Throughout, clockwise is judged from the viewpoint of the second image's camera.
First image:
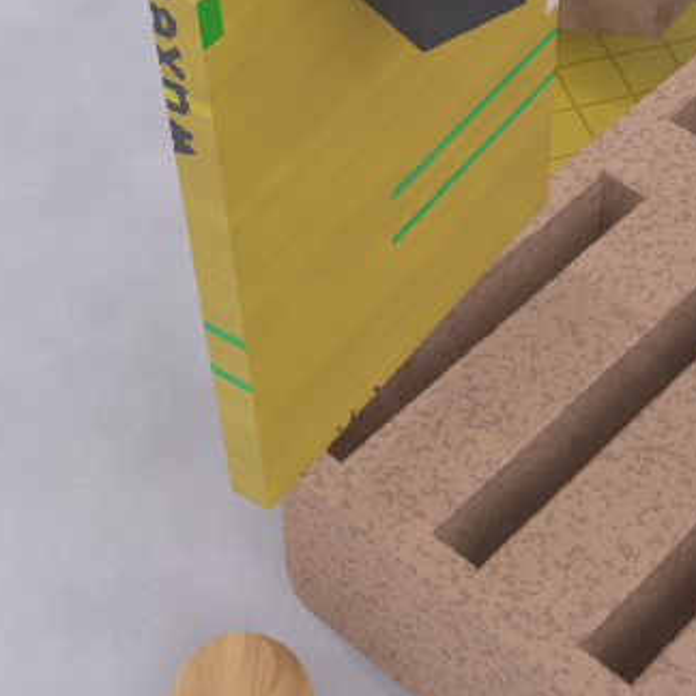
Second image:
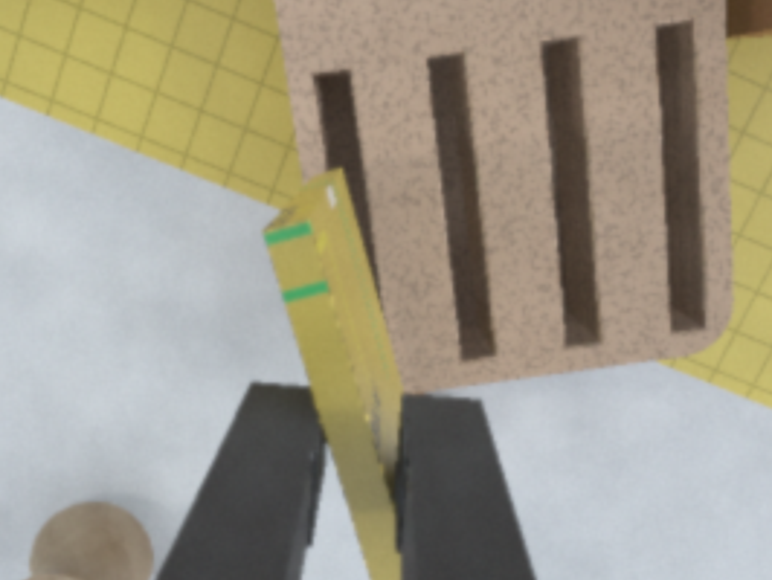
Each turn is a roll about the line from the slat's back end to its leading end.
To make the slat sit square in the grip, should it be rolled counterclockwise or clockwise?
clockwise

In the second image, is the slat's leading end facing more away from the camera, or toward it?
away

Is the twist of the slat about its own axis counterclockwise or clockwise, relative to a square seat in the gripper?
counterclockwise
